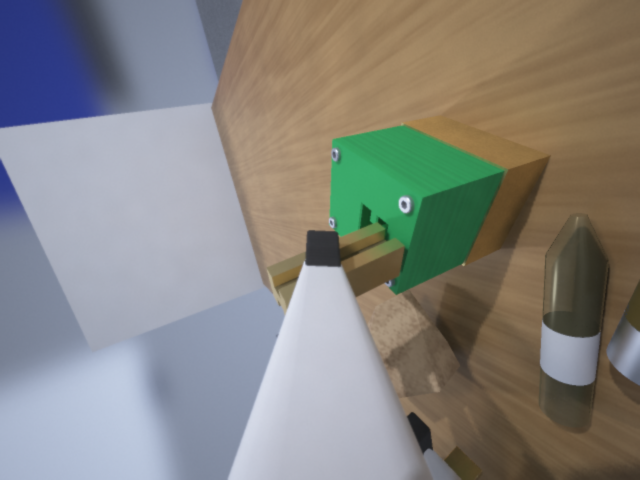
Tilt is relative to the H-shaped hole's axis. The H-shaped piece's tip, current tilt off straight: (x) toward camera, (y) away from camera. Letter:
x
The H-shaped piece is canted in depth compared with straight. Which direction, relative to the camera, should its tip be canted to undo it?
Away from the camera
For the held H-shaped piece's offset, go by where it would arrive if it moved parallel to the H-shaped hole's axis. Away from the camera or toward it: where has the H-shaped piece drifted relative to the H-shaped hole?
Toward it
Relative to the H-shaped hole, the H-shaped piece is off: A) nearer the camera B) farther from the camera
A
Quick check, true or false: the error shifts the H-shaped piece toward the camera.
True
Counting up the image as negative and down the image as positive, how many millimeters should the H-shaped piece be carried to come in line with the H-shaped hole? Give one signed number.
-10.0 mm
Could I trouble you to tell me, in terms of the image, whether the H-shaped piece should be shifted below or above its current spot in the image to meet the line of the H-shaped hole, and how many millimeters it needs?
Above, 10.0 mm
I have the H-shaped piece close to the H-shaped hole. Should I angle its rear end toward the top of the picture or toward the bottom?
Top
